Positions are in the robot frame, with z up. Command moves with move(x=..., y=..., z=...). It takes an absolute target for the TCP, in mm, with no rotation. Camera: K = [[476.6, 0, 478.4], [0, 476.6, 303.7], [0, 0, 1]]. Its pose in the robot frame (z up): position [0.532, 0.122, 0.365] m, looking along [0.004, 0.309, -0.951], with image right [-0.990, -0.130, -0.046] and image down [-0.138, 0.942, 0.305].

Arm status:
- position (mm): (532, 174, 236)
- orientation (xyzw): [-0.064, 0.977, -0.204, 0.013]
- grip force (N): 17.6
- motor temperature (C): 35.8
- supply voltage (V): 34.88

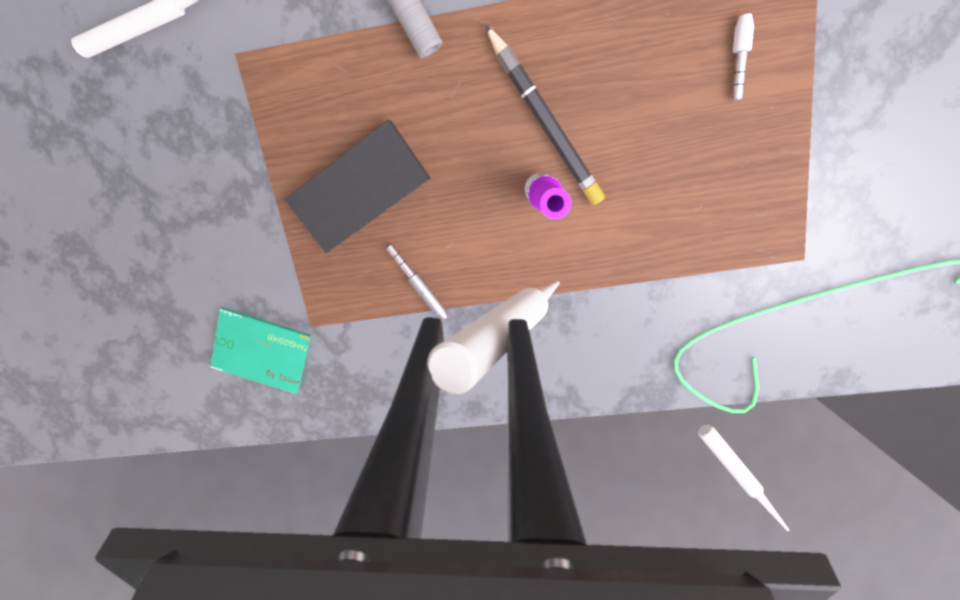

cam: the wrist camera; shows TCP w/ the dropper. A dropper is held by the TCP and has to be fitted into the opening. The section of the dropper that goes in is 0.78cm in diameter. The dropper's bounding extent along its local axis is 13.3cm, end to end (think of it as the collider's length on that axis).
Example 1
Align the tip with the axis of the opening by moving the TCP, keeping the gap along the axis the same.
move(x=537, y=138, z=236)
